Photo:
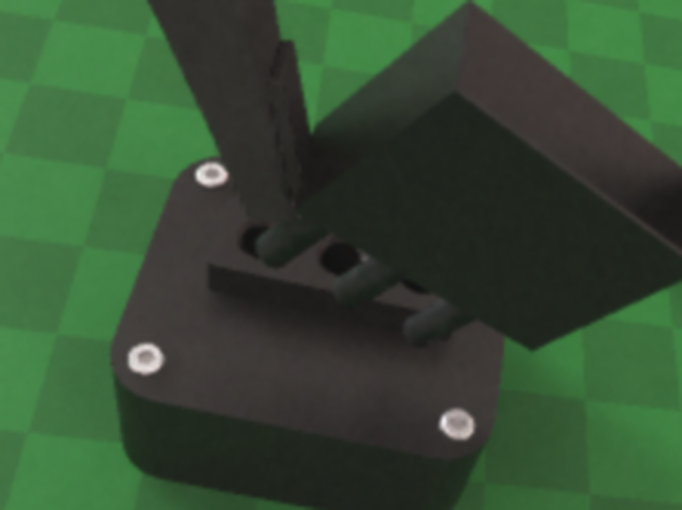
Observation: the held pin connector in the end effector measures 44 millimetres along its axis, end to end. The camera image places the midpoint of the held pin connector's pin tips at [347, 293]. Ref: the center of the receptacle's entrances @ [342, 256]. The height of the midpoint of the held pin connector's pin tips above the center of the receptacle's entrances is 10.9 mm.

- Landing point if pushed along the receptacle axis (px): [338, 336]
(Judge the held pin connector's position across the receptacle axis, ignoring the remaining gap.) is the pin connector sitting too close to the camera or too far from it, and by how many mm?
too close to the camera, 14 mm
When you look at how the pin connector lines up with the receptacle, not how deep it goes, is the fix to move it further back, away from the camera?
Yes
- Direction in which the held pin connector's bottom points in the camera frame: [-0.67, 0.38, 0.64]
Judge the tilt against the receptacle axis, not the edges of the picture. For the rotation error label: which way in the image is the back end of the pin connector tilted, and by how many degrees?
Right, 30.4°
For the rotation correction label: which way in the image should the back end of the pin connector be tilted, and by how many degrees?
Left, 30.4°
